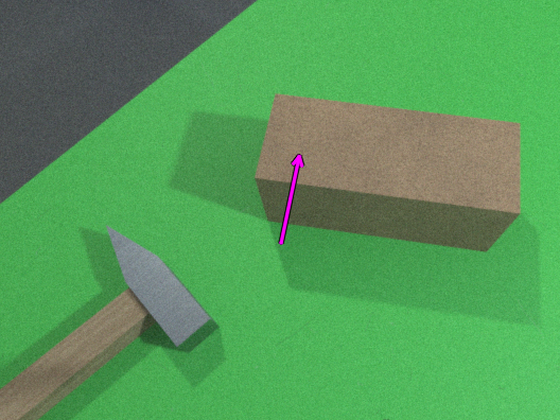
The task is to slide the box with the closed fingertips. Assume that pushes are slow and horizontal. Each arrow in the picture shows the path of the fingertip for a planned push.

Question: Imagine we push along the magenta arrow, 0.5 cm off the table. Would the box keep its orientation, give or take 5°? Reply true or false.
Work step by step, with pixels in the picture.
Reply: The push goes from (281, 242) to (299, 156).
In the picture, it goes mostly up.
The center of mass is at (384, 175). Projected to the push's height, it's at (380, 194).
The push's line passes left of the center of mass.
Pushing up, left of the center of mass, turns it clockwise.
Answer: false
